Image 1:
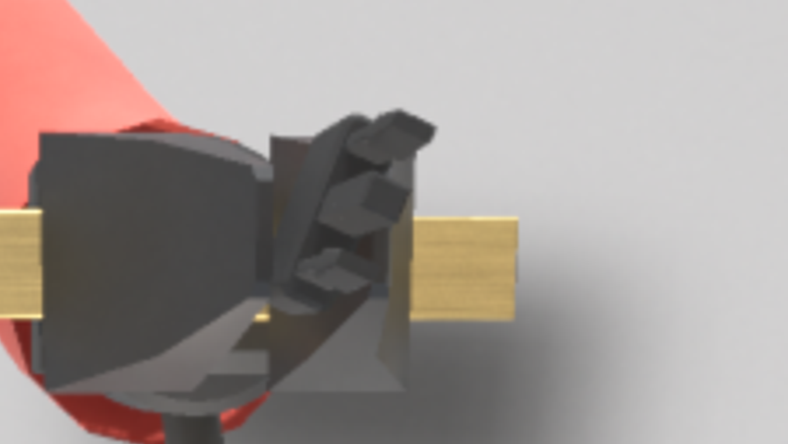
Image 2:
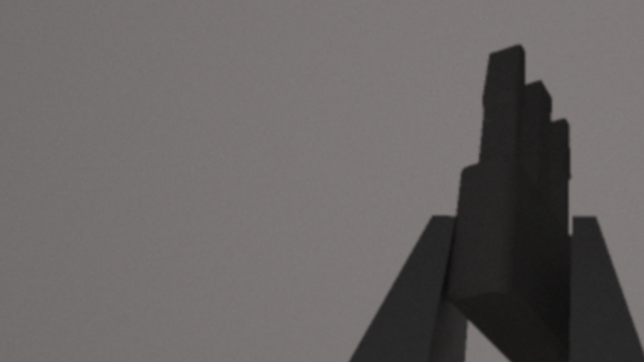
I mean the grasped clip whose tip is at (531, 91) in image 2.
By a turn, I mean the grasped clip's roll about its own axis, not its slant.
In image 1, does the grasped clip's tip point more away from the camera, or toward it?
Toward
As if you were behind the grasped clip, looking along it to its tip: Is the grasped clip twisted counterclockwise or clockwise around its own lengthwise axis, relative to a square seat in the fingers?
Counterclockwise
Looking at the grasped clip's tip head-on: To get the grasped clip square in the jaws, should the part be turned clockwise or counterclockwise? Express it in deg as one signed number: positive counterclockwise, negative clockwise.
22.1
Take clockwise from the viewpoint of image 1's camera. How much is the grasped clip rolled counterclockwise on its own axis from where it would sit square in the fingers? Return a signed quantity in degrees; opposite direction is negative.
-22.1
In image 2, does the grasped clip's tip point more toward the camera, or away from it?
Away
